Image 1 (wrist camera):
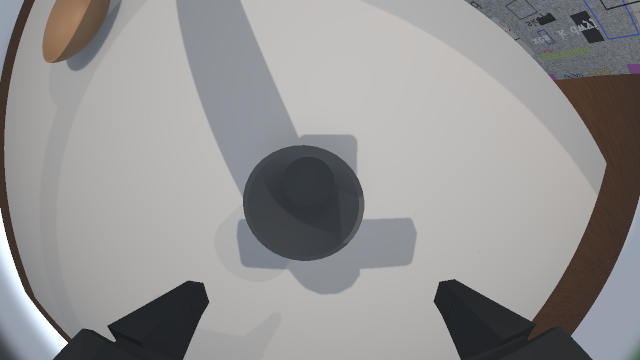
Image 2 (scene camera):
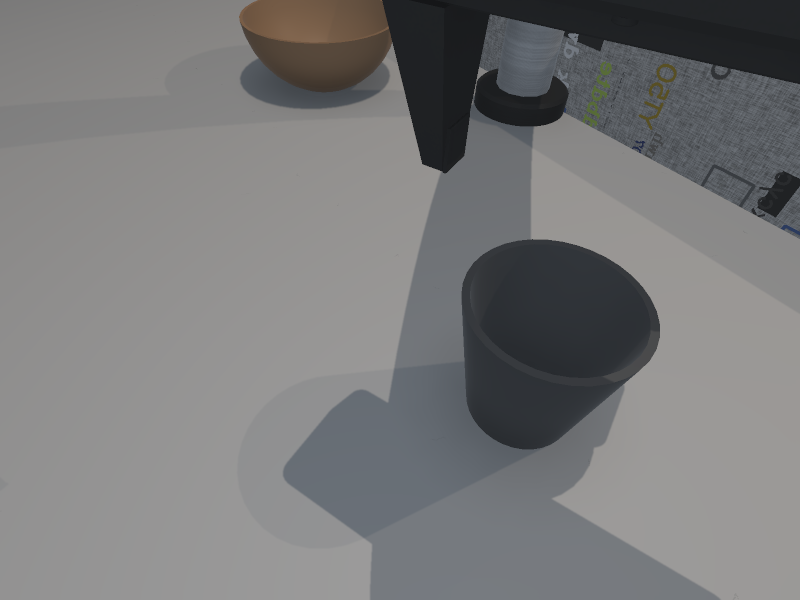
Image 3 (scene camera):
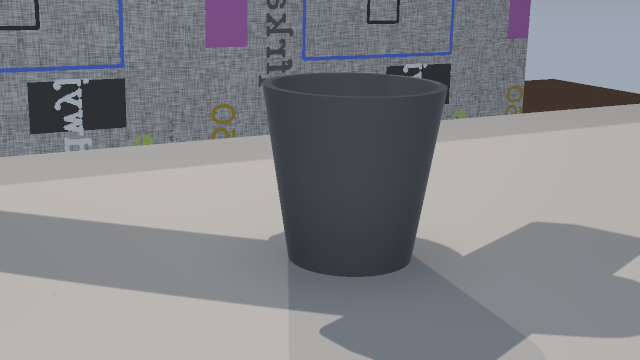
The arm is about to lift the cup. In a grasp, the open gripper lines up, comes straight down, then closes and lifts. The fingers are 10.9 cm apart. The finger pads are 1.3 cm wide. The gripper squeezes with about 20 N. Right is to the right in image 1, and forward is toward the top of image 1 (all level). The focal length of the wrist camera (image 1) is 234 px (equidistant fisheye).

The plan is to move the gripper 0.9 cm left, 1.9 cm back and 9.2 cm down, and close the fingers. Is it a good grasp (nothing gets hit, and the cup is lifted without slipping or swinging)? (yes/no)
no

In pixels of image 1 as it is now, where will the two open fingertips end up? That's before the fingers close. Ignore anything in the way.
(246, 242) and (375, 242)

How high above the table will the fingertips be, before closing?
4.6 cm

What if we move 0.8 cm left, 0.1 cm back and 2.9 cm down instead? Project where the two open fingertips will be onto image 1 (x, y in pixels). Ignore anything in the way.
(214, 262) and (402, 263)

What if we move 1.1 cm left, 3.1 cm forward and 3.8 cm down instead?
(207, 206) and (399, 206)

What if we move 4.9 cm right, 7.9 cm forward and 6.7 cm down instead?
(311, 119) and (465, 126)

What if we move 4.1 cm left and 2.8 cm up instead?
(114, 308) and (361, 348)

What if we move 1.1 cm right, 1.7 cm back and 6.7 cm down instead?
(262, 256) and (408, 253)

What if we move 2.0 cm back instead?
(216, 321) and (427, 319)

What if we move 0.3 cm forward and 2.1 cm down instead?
(220, 265) and (421, 264)

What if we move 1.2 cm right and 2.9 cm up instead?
(207, 340) and (486, 325)
